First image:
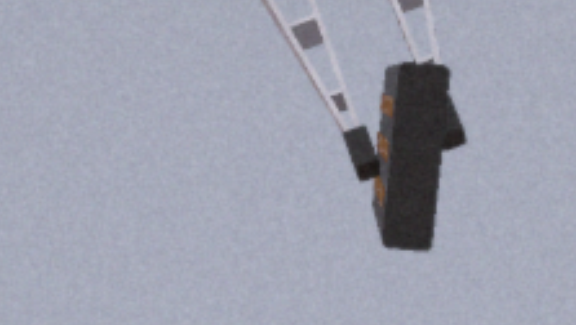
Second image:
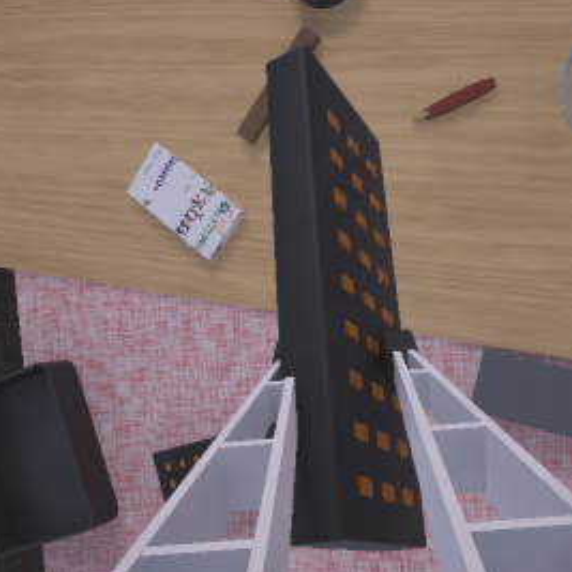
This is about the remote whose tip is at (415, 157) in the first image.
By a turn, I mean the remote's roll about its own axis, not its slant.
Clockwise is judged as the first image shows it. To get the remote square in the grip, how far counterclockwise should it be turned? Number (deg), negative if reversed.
25.4
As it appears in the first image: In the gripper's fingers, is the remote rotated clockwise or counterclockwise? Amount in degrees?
clockwise, 25.4°
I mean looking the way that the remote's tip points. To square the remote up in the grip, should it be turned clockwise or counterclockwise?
clockwise
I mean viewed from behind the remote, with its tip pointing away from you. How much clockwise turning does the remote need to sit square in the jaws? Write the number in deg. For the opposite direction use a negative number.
25.4
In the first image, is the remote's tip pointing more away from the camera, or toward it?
toward
